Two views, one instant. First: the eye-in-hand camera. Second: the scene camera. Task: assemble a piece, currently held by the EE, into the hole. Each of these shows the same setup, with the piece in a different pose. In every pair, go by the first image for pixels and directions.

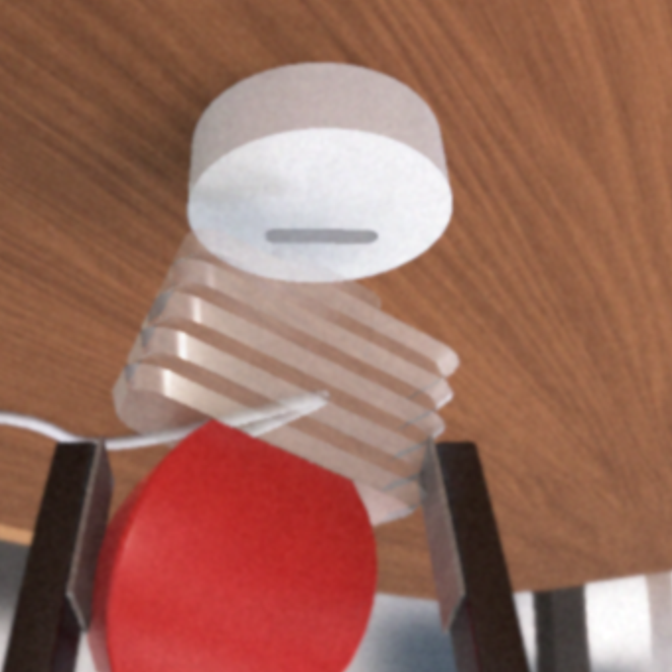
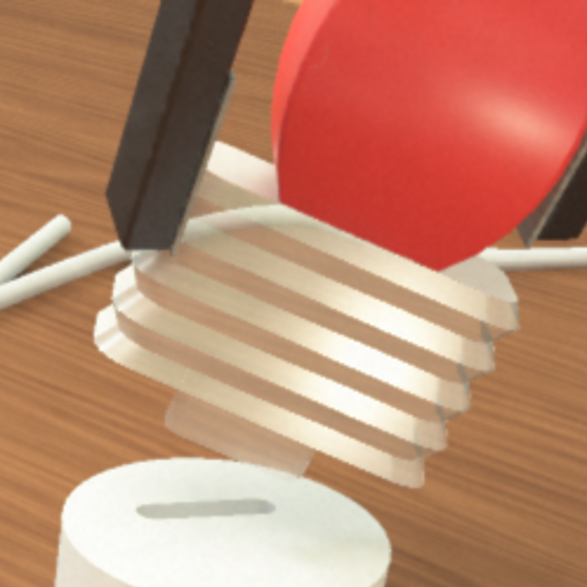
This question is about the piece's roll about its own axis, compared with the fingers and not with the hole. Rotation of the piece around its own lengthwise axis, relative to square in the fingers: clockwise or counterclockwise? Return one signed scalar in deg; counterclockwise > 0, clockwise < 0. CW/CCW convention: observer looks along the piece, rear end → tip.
-21
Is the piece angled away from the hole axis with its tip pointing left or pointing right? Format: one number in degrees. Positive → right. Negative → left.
+18
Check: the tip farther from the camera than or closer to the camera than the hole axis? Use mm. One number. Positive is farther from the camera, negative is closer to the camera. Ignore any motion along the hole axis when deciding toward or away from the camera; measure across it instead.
-5.9
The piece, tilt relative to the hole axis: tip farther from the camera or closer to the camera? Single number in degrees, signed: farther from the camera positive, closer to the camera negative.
+6

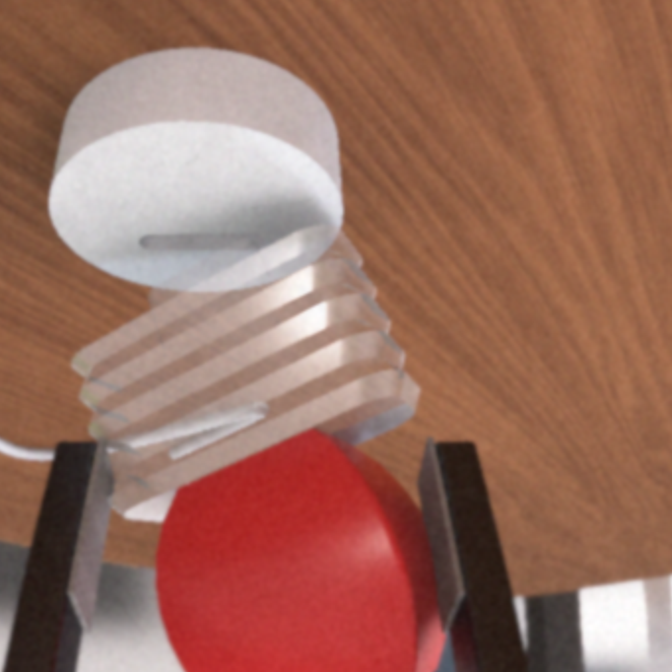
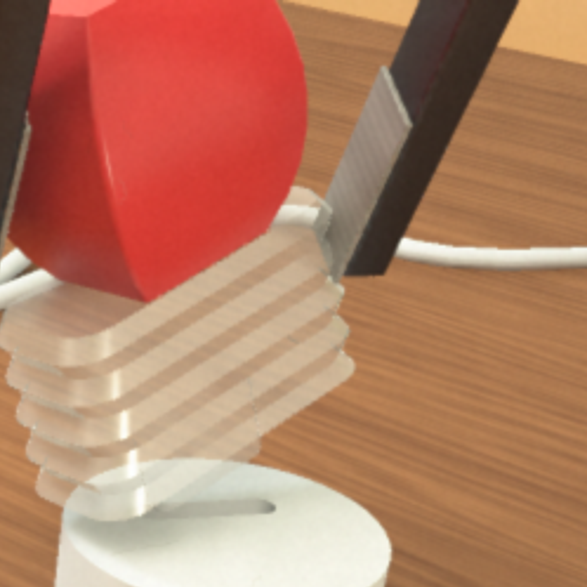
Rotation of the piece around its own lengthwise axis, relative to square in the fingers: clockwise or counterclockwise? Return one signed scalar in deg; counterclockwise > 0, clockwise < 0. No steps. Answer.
+24
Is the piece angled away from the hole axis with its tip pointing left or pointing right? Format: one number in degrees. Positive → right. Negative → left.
-19
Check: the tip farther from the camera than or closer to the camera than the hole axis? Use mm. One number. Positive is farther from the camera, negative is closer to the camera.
+2.4
